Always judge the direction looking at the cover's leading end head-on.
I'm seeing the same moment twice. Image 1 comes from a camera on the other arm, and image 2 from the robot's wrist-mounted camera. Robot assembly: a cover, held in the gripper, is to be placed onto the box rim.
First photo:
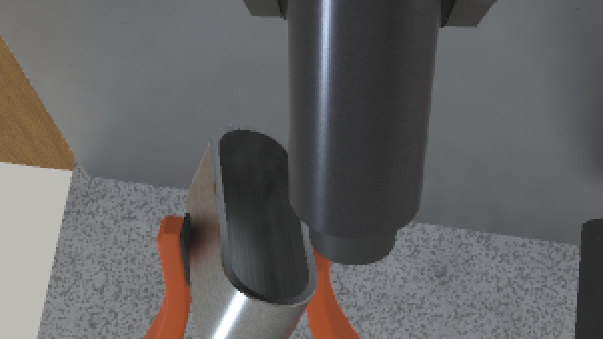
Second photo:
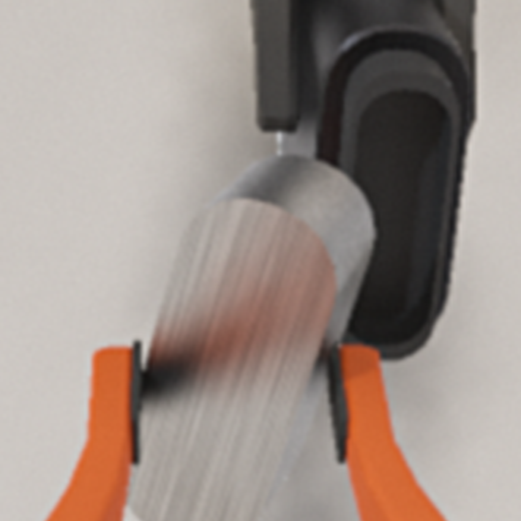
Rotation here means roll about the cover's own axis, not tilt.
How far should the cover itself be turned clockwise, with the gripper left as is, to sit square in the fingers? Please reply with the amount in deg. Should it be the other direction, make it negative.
15

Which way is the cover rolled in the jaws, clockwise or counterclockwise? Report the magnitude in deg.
15 degrees counterclockwise
